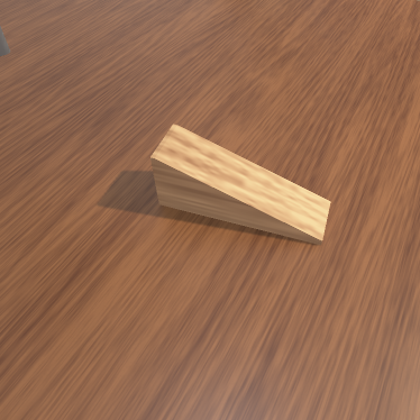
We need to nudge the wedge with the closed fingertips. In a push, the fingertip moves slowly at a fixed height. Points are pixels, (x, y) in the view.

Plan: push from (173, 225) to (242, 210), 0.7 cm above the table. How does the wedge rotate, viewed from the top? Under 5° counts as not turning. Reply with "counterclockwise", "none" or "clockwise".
counterclockwise
